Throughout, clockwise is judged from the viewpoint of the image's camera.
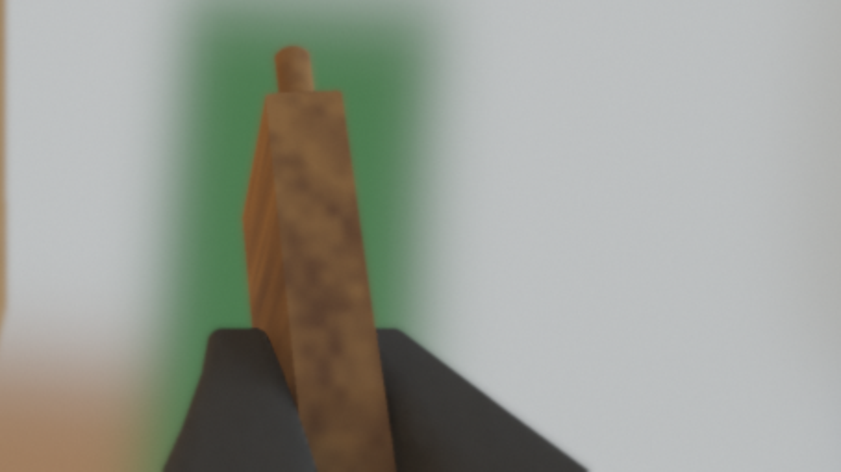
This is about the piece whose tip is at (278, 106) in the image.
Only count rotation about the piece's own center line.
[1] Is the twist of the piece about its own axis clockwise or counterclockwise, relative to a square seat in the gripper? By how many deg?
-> 2° counterclockwise
